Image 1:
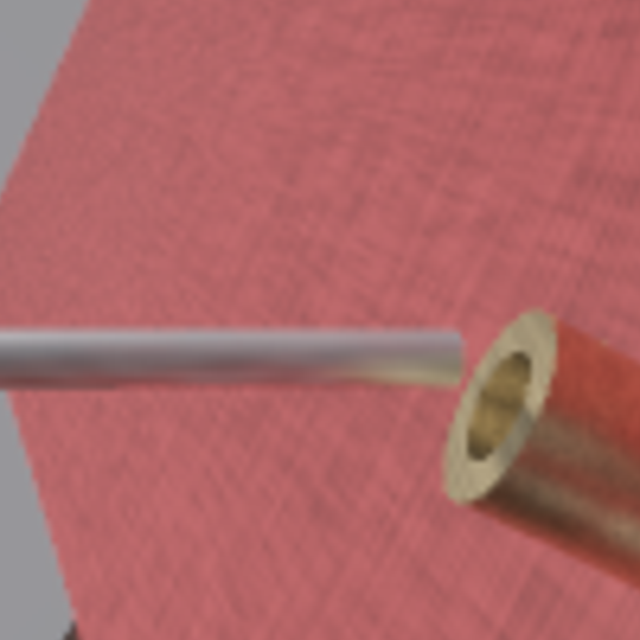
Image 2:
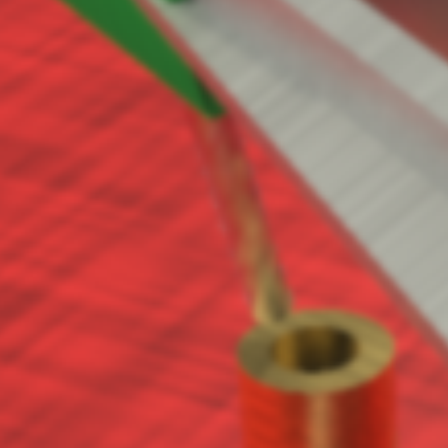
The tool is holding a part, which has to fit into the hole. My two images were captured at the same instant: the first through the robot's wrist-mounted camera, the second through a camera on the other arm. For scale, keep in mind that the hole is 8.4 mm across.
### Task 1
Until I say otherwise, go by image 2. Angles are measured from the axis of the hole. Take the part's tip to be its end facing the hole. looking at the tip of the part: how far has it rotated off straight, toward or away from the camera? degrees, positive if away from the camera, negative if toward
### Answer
+22.9°
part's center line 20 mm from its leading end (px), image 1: [186, 358]
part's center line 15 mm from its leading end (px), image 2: [239, 205]
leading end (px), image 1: [453, 358]
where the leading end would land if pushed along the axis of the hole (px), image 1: [483, 373]
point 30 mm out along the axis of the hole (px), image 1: [115, 221]
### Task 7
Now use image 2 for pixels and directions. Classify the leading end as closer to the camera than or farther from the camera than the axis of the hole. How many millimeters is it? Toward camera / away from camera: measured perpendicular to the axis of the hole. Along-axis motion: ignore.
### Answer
4.1 mm farther
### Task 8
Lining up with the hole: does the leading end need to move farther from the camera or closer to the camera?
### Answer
closer
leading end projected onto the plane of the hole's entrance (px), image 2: [272, 328]
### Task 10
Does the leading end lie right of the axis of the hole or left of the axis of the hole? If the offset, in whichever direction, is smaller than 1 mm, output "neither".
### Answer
left
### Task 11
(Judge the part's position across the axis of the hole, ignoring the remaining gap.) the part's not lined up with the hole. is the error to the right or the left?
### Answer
to the left
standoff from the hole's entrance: 2.6 mm
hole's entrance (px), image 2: [315, 349]
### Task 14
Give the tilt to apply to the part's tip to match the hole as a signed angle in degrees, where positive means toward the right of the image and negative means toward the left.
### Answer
-8.3°
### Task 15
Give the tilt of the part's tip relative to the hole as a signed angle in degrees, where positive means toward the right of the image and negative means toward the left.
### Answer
+8.3°
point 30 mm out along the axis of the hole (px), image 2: [298, 51]
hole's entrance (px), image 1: [498, 406]
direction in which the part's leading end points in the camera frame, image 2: [0.16, 0.52, 0.84]
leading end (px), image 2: [271, 304]
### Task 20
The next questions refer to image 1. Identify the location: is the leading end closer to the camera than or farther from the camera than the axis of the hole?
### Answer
farther
